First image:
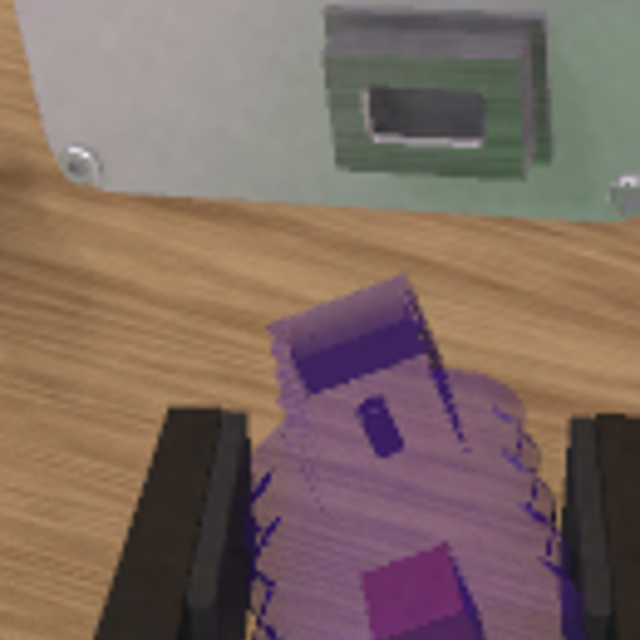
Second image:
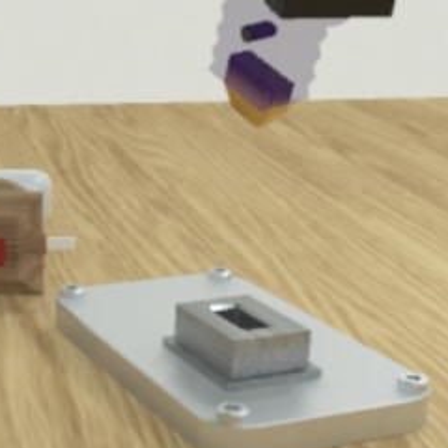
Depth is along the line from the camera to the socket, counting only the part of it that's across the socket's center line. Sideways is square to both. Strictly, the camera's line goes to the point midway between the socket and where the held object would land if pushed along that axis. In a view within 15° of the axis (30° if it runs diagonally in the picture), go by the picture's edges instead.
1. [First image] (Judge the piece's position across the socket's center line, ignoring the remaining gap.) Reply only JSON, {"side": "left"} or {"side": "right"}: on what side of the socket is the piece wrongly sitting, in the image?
{"side": "right"}

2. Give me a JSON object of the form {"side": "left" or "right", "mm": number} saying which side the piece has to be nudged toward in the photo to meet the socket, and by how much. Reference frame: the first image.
{"side": "left", "mm": 2}

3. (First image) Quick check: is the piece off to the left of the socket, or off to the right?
It's off to the right.

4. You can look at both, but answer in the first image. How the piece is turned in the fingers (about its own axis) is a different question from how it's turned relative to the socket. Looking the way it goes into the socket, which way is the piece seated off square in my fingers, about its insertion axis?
Counterclockwise

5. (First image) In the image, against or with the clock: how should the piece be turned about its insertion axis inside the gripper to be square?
with the clock

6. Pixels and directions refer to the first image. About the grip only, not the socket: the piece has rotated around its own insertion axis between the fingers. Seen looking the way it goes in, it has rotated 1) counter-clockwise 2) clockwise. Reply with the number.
1

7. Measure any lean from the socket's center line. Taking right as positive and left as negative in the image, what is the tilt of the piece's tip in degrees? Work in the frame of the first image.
-21°

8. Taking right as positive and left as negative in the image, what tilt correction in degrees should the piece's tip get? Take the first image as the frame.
21°

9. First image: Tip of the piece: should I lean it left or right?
Right.

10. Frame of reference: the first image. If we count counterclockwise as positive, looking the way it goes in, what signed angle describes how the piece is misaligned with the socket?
14°
